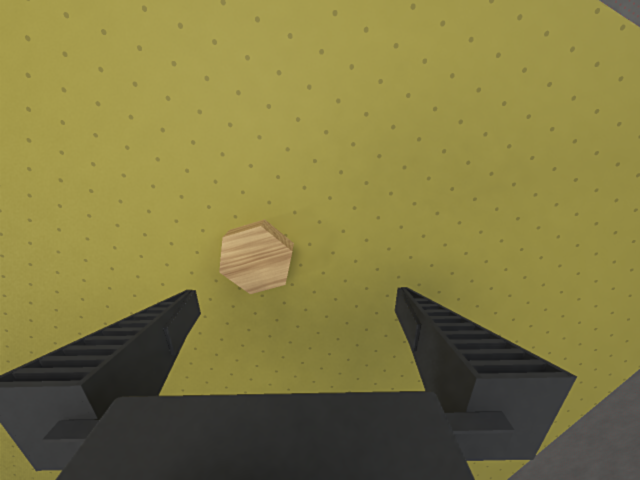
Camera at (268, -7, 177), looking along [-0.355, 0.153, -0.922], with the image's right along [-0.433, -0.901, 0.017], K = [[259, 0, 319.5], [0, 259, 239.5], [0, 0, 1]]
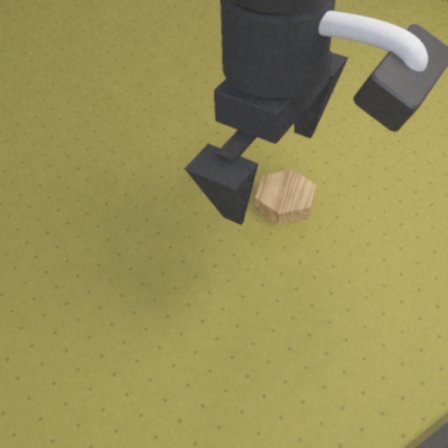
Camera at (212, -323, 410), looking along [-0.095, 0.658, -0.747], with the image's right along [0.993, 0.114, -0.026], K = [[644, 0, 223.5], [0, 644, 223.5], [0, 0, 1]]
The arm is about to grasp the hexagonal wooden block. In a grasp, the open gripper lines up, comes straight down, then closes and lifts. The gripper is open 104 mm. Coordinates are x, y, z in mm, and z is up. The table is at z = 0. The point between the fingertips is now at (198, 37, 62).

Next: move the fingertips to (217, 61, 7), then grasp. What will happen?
It's held firmly, and lifts cleanly.

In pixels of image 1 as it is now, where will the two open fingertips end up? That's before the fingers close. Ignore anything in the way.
(187, 246) and (333, 245)

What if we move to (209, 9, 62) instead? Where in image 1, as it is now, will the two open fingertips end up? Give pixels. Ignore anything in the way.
(233, 263) and (442, 261)

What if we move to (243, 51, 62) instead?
(116, 240) and (337, 237)
